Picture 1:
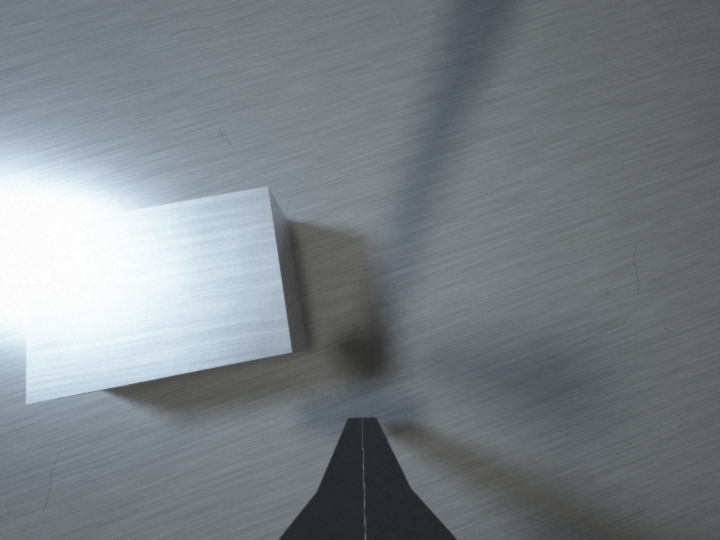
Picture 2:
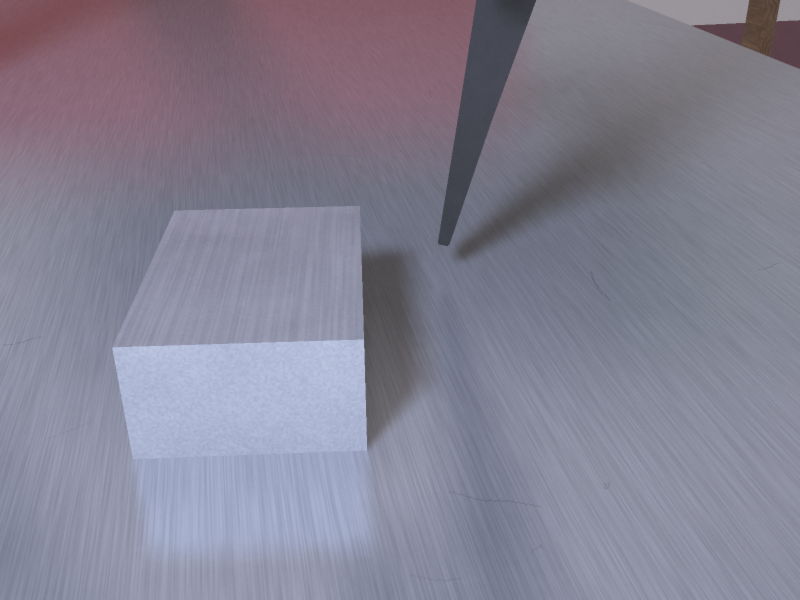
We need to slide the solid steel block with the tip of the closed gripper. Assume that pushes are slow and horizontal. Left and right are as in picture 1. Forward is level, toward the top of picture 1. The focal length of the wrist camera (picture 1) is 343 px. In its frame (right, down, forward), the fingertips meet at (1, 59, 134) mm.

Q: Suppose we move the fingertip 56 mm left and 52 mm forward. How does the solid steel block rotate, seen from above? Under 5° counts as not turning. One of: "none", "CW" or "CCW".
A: CCW

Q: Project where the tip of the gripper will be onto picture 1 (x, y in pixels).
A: (229, 290)

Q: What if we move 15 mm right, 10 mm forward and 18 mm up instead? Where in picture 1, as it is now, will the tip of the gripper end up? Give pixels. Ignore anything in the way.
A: (405, 403)

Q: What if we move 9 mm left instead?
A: (340, 422)
